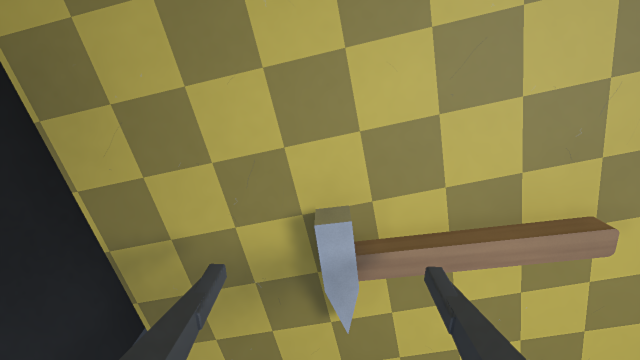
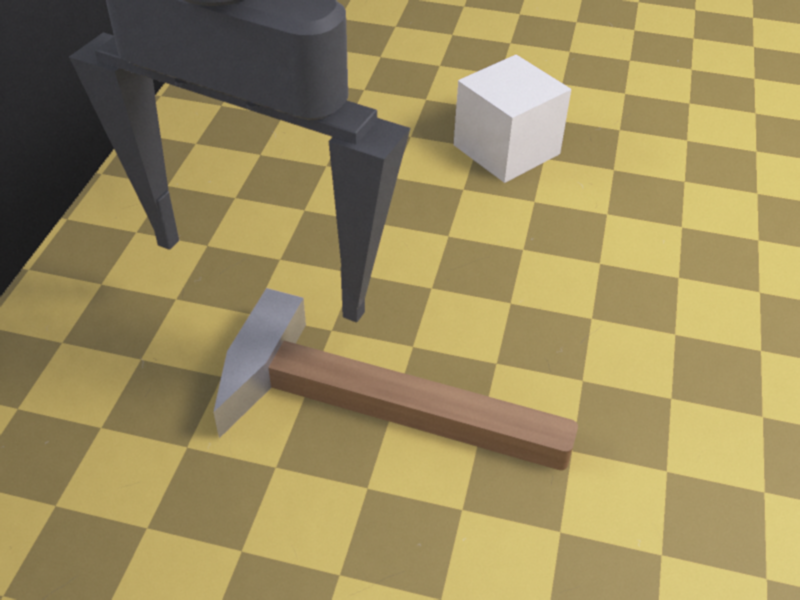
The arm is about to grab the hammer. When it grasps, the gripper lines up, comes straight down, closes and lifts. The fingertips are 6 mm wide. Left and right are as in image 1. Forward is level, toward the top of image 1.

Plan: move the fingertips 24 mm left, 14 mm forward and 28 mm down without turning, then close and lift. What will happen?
A finger catches its edge, and pushes it aside.
